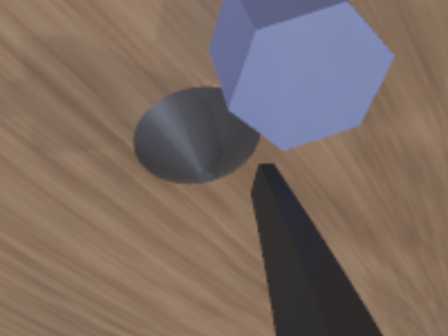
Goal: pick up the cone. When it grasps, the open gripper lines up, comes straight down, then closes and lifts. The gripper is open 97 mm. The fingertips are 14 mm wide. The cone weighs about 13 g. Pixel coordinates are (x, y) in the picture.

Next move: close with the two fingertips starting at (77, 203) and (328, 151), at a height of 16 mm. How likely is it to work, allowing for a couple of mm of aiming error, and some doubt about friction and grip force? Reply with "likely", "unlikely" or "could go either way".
unlikely
